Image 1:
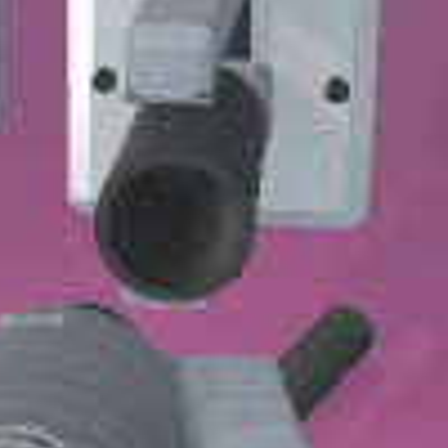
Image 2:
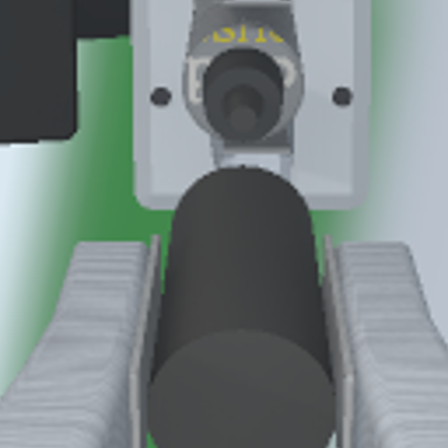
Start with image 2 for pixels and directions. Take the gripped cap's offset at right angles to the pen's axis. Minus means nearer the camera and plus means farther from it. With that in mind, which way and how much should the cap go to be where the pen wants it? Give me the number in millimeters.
-4.4 mm
